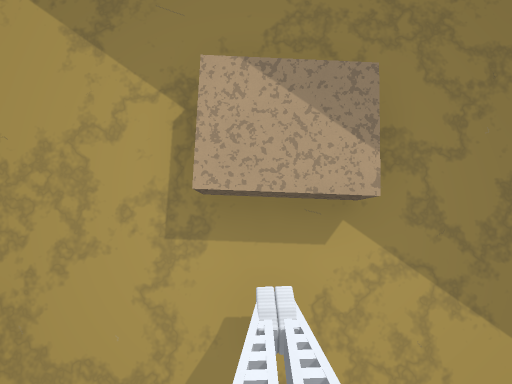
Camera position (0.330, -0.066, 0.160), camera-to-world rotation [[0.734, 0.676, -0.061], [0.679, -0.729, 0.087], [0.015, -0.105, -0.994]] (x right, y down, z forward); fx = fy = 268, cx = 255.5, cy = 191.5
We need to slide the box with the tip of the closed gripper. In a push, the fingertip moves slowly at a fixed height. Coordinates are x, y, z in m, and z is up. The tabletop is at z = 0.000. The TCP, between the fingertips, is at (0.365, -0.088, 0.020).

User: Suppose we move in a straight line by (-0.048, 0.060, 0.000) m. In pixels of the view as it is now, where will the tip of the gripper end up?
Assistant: (283, 150)

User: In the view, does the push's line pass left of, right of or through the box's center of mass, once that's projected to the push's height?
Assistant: Through it

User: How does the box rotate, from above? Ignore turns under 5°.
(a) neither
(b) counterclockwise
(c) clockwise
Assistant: a
